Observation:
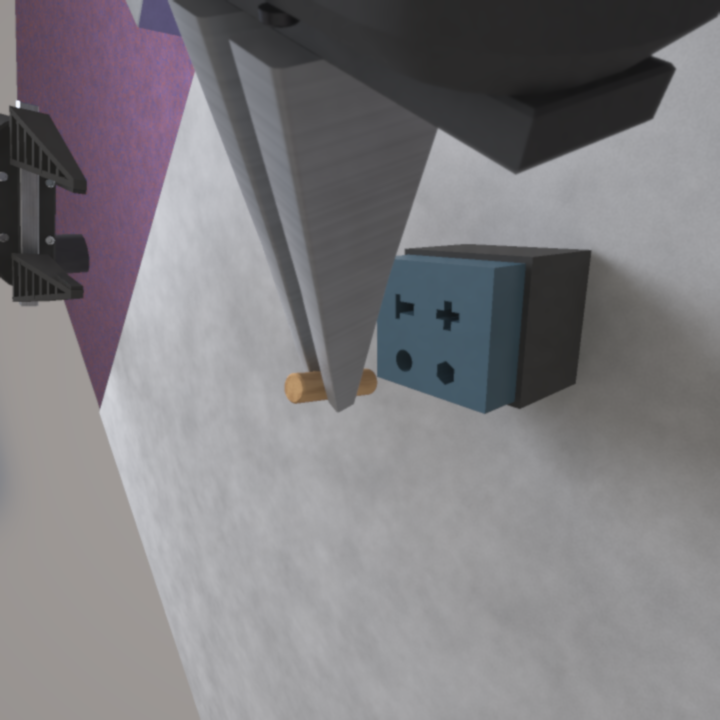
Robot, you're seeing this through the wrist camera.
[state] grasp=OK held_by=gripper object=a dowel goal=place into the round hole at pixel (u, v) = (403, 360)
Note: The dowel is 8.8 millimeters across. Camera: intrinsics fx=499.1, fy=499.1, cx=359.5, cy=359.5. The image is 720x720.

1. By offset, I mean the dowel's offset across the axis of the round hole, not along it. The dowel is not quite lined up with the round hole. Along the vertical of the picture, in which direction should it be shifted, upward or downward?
Upward
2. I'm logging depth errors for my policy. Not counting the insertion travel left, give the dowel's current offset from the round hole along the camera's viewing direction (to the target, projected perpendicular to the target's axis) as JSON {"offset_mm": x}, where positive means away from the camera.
{"offset_mm": -15}
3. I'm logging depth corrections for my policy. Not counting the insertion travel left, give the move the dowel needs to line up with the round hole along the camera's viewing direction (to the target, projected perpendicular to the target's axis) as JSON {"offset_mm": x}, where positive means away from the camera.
{"offset_mm": 15}
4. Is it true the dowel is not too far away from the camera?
Yes
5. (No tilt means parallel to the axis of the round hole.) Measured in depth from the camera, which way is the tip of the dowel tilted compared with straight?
Away from the camera
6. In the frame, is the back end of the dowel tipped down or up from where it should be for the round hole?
up
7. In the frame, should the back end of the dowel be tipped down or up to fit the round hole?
down
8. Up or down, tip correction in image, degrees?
Up 7°
